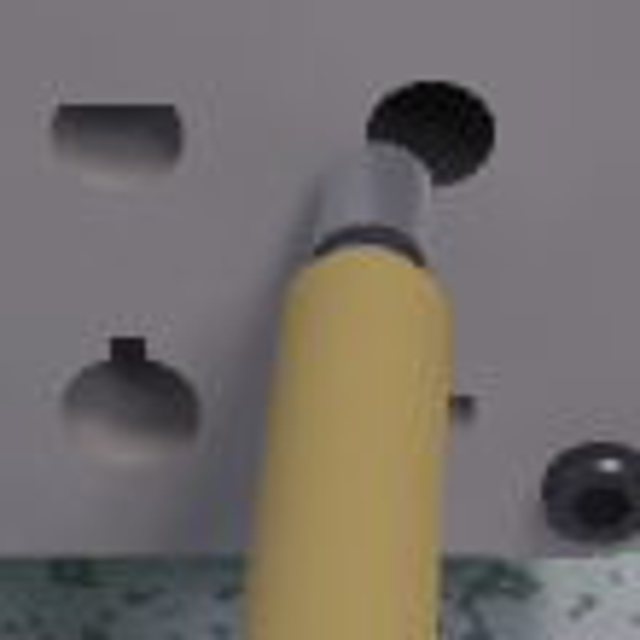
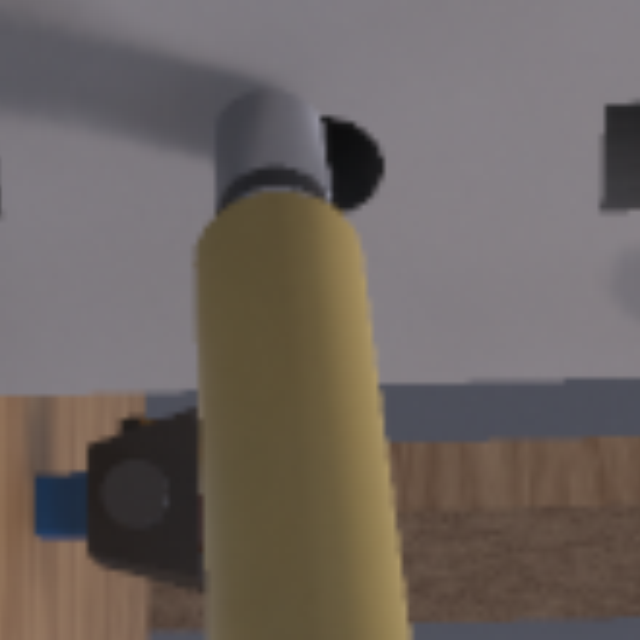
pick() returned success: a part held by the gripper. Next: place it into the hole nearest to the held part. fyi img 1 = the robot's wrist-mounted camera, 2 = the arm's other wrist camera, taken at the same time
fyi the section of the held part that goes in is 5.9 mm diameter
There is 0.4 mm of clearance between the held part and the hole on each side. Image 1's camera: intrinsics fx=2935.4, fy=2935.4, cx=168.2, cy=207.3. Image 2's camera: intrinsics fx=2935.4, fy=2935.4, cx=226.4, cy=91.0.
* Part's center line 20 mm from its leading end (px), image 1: (355, 424)
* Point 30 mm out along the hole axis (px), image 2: (339, 563)

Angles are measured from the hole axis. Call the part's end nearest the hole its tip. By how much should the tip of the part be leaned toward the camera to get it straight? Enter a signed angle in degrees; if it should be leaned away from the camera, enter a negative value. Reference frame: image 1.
2°

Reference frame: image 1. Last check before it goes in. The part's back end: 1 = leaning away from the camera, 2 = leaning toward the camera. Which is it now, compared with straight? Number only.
2
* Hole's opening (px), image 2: (321, 167)
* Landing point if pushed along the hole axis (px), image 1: (375, 179)
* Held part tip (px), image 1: (375, 186)
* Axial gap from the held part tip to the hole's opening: 1 mm

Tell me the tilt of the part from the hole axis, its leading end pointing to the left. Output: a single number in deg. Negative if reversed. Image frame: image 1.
-4
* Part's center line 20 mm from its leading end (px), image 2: (286, 360)
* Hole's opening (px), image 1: (430, 135)

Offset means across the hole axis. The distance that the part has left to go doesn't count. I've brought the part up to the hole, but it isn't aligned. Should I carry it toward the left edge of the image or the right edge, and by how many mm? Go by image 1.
The right edge, 3 mm

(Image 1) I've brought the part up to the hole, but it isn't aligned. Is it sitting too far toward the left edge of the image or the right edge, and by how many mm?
The left edge, 3 mm
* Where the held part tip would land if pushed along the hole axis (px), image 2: (267, 127)

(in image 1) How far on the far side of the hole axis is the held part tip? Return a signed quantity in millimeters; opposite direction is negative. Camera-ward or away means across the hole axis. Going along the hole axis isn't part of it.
3
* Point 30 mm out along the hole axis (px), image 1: (451, 527)
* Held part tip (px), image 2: (267, 134)

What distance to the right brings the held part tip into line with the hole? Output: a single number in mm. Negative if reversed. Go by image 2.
3

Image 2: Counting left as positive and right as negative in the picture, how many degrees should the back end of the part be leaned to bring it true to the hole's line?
2°

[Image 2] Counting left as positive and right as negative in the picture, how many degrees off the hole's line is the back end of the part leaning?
-2°
